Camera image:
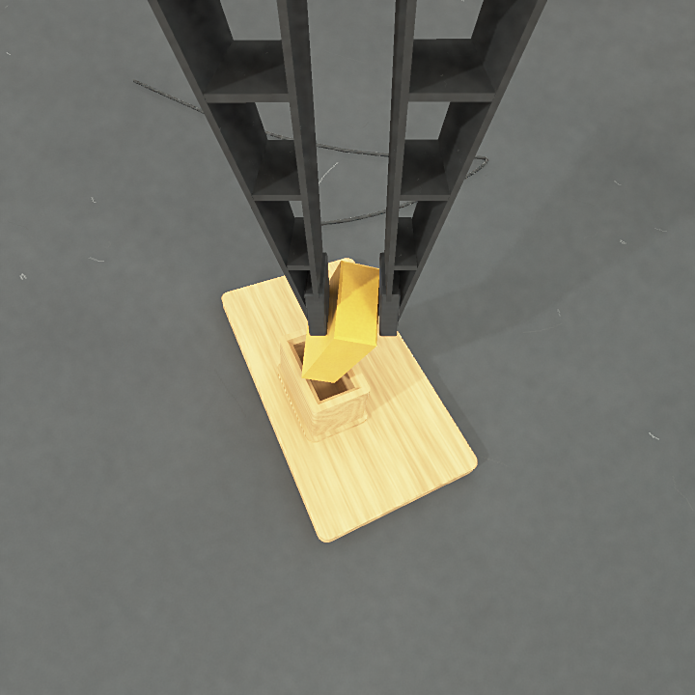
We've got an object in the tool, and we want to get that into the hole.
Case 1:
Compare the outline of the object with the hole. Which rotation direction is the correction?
Counterclockwise
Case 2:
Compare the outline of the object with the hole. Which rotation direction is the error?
Clockwise
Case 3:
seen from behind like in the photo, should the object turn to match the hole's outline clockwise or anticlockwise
anticlockwise
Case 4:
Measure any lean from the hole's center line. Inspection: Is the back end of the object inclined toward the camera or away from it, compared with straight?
The back end is inclined 14° toward the camera.
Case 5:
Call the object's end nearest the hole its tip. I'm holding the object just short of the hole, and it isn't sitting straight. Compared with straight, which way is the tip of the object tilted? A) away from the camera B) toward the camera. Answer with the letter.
A
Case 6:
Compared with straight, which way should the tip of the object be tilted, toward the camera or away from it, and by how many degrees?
Toward the camera, 14°
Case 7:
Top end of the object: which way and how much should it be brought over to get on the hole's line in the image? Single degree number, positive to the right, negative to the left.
-12°
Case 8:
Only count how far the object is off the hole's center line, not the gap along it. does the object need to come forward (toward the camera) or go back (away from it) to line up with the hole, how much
forward, 4.0 mm
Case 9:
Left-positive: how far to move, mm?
-1.8 mm
